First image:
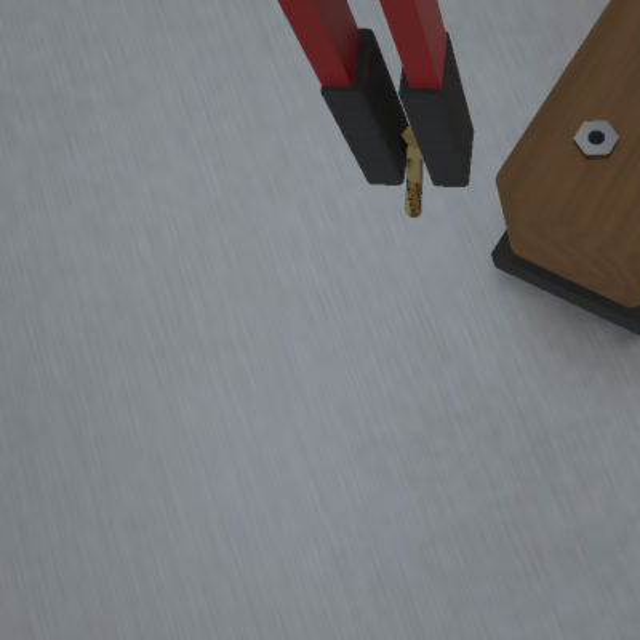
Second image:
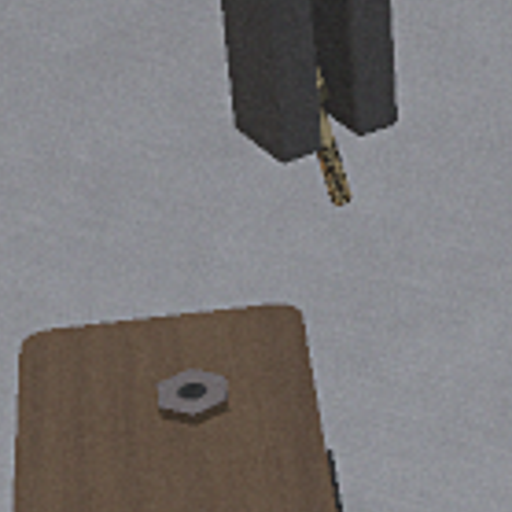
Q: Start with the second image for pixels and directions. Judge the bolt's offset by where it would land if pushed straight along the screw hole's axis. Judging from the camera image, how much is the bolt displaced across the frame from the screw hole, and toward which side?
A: 21.3 mm toward the right
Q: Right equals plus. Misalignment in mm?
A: 21.3 mm
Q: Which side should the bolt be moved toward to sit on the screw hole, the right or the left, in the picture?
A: left
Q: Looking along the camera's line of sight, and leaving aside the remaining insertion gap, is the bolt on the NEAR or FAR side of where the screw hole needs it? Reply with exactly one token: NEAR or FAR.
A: FAR
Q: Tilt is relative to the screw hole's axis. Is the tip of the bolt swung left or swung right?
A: It's swung right.
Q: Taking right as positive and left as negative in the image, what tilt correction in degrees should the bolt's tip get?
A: -10°
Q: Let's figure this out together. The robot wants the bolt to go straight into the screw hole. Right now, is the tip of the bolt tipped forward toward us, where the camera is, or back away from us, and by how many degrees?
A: Back away from us, 12 degrees.
